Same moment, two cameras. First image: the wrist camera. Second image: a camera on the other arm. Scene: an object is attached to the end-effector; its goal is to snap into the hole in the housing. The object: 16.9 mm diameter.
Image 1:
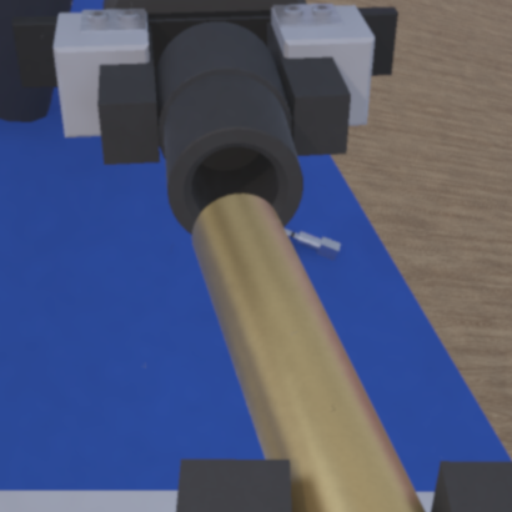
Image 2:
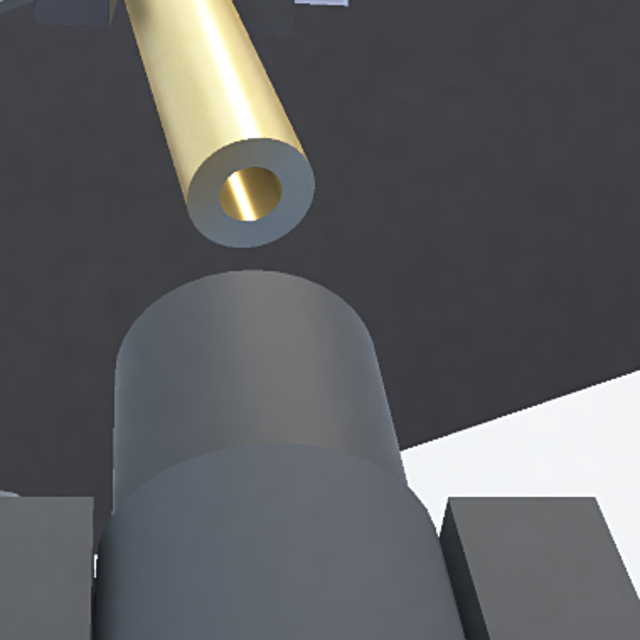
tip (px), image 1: (236, 233)
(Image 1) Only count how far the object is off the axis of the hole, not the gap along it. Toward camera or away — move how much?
6.9 mm away from the camera.
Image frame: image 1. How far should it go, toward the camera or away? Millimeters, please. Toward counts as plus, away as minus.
-6.9 mm
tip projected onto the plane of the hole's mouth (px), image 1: (224, 163)
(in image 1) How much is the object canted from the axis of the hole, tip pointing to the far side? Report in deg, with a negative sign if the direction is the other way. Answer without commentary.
-1
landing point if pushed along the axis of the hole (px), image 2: (270, 327)
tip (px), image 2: (250, 194)
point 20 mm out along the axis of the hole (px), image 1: (245, 240)
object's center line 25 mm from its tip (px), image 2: (215, 103)
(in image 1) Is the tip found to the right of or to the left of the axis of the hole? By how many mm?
1.5 mm left
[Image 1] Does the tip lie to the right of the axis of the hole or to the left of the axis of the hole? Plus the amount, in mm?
1.5 mm left
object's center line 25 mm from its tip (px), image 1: (268, 311)
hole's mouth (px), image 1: (236, 190)
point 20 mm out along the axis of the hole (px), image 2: (233, 271)
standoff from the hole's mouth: 27.9 mm
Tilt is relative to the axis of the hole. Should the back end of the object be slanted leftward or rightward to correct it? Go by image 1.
It should be slanted leftward.
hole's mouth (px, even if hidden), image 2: (244, 373)
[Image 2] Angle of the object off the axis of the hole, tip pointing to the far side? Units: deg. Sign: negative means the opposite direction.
+1
